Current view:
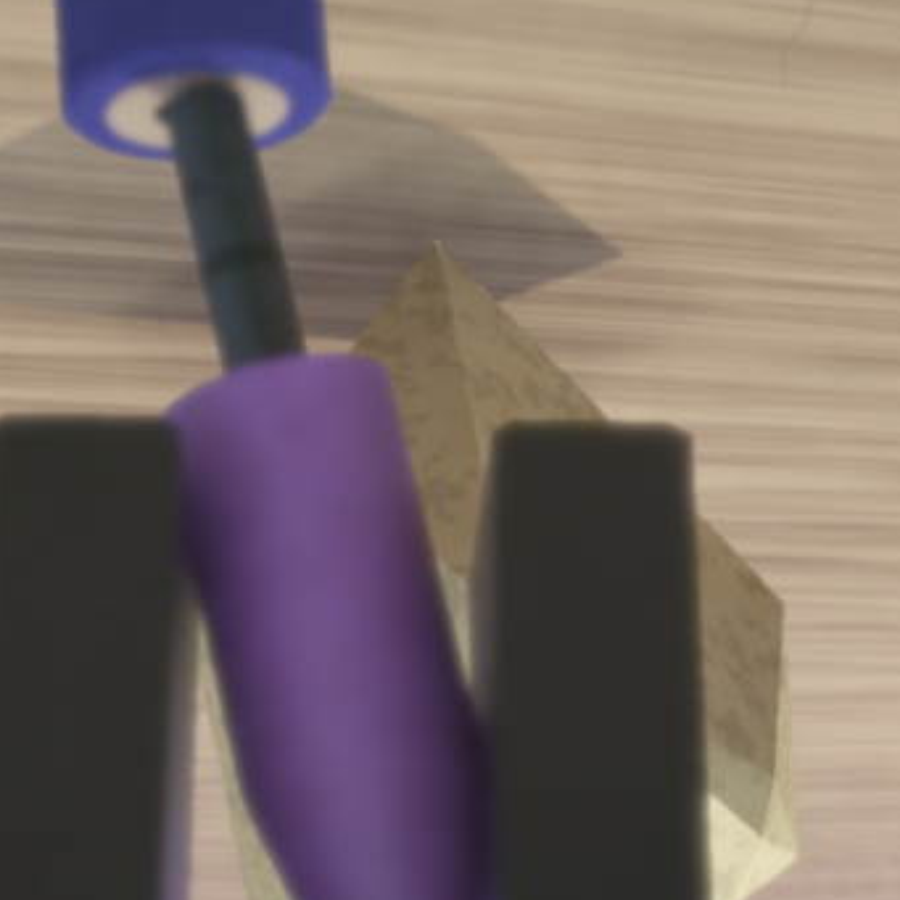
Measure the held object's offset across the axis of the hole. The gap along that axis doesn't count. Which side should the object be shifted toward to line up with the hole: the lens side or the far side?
the far side
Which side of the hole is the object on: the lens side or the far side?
the lens side
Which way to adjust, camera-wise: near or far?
Far.
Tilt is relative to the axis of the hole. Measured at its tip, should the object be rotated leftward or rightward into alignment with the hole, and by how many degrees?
Rightward, 8°
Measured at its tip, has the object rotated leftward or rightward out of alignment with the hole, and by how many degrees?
Leftward, 8°
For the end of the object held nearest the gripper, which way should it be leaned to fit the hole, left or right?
left
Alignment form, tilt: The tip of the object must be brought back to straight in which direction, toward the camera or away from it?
The tip must be brought back 2° toward the camera.
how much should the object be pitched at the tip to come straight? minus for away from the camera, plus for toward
+2°
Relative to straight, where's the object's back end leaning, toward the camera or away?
It's leaning toward the camera.
